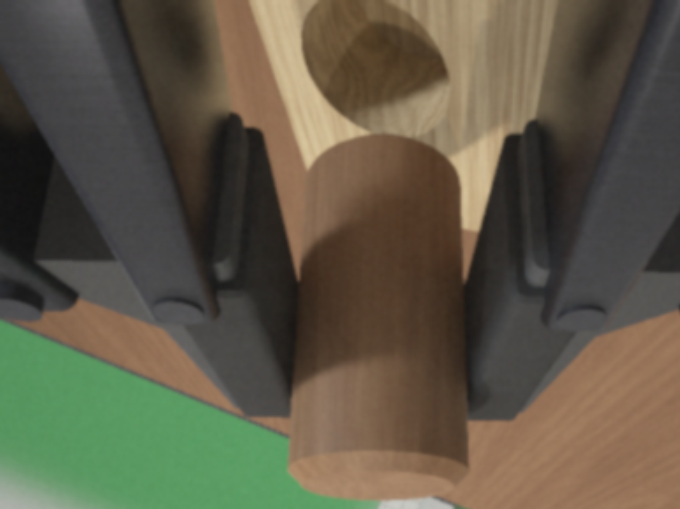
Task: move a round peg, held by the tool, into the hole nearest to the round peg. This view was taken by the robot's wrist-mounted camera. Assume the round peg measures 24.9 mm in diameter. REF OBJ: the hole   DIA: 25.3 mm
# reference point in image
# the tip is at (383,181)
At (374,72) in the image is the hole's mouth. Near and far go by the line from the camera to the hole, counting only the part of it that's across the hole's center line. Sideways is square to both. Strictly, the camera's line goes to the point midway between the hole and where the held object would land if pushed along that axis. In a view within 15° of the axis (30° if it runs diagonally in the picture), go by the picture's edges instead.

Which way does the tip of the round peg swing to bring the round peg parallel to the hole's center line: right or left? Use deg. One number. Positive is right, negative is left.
20.7

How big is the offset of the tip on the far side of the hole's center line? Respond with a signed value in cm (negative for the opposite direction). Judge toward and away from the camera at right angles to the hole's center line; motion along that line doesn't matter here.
0.5

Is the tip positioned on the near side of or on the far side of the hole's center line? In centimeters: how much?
Far side, 0.5 cm

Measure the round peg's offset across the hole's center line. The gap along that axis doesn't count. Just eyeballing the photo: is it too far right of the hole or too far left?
It's too far right.
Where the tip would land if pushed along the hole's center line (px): (412,123)
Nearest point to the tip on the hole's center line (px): (342,132)
